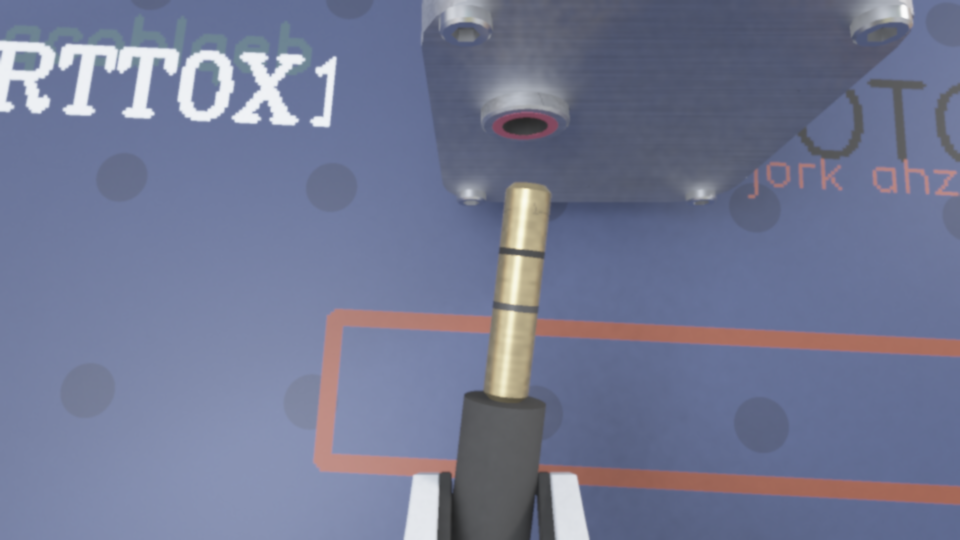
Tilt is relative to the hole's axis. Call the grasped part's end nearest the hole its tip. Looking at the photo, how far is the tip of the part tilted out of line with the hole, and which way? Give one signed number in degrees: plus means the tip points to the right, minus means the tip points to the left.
7°

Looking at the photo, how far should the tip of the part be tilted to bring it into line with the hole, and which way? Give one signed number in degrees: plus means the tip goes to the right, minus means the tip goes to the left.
-7°

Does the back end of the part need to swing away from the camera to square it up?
No

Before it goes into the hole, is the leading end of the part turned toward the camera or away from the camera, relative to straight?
toward

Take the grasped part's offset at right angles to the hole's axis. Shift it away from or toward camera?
Away
